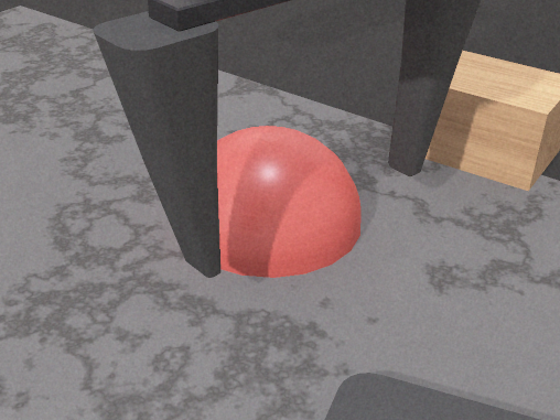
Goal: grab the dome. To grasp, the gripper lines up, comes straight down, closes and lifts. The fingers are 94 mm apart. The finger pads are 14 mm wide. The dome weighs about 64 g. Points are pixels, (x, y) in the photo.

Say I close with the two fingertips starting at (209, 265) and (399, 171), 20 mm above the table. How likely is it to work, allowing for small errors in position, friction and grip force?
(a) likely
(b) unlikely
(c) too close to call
b
